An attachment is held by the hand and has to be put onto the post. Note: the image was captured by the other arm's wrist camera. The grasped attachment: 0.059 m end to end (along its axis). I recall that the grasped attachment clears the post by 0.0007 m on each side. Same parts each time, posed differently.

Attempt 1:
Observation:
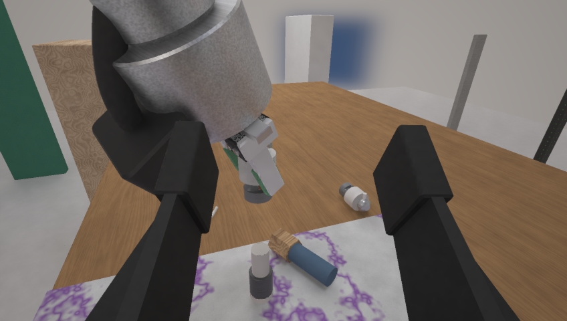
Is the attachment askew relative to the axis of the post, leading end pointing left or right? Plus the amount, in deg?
0°
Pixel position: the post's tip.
[260, 248]

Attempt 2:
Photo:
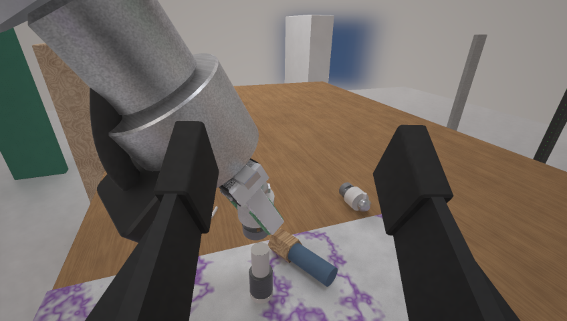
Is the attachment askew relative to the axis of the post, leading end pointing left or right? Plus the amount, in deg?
1° left
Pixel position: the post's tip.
[260, 248]

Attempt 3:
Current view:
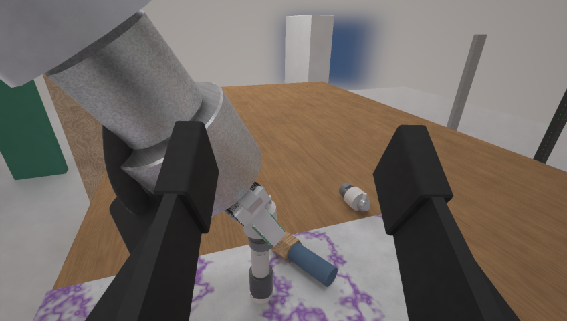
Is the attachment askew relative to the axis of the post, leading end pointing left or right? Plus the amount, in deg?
4° right
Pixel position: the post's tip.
[260, 248]

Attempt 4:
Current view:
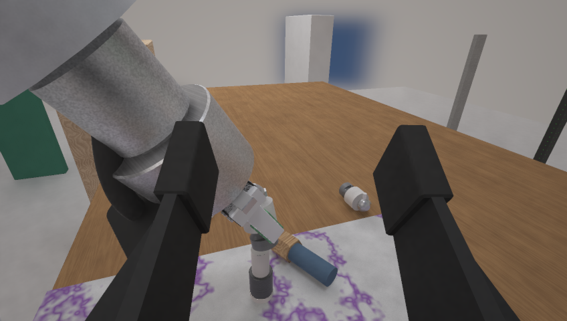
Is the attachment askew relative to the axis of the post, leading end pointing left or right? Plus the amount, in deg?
11° right
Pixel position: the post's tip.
[260, 248]

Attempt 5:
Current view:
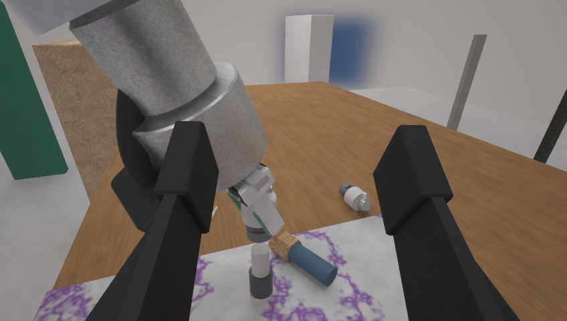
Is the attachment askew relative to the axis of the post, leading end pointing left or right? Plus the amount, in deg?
0°
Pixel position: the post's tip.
[260, 248]
